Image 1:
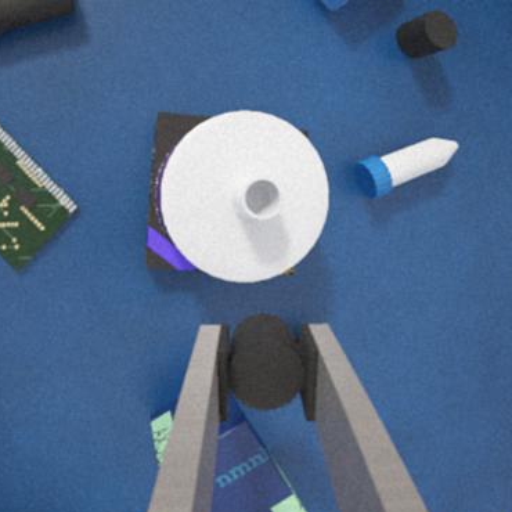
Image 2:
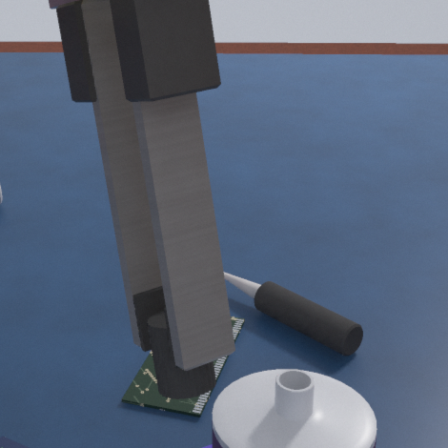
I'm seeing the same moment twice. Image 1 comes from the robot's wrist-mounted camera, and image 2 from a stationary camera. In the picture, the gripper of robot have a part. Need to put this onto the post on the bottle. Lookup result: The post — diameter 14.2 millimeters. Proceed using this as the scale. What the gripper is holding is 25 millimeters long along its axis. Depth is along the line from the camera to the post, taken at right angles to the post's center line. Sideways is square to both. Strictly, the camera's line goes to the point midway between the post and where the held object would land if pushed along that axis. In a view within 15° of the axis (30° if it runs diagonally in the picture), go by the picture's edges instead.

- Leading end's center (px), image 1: (262, 343)
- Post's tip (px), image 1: (262, 197)
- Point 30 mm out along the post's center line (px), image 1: (297, 200)
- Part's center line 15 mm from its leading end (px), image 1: (264, 362)
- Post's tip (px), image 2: (295, 380)
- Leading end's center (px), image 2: (187, 386)
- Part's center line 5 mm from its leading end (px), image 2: (185, 372)
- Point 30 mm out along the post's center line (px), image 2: (298, 308)
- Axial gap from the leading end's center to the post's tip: 11.7 mm
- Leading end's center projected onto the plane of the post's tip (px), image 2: (187, 414)
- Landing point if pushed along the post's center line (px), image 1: (252, 332)

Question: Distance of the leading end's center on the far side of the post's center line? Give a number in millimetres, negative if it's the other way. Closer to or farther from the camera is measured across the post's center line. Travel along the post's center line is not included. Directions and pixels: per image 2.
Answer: -22.7

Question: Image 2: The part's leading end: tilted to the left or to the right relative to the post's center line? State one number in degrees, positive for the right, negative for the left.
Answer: +9.1

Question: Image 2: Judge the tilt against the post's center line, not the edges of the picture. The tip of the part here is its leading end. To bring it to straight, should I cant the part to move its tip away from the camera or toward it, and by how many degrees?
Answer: Tip away from the camera, 11.9°

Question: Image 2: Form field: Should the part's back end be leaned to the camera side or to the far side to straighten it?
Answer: The back end should be leaned 11.9° to the camera side.

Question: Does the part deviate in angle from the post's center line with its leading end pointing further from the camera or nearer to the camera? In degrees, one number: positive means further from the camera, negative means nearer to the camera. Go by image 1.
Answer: +12.6

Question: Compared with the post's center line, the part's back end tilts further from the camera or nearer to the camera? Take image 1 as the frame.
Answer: Nearer

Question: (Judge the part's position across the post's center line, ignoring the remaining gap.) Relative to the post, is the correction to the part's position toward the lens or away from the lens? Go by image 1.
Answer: Toward the lens
